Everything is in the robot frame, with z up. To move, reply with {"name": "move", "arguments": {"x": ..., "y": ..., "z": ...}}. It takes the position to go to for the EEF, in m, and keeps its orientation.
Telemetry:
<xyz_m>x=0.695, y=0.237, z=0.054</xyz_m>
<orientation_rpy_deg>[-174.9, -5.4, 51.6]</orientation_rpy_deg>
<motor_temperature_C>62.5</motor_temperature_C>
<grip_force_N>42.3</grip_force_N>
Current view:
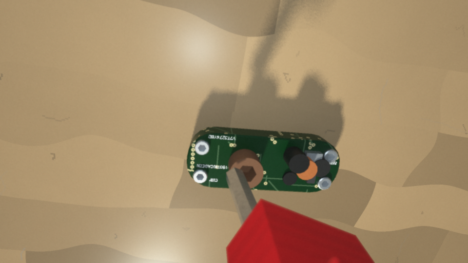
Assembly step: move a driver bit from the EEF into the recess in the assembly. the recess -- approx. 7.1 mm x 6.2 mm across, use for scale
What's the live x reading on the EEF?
0.695 m
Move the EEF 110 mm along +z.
{"name": "move", "arguments": {"x": 0.695, "y": 0.237, "z": 0.164}}
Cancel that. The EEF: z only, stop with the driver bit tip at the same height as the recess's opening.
{"name": "move", "arguments": {"x": 0.695, "y": 0.237, "z": 0.050}}
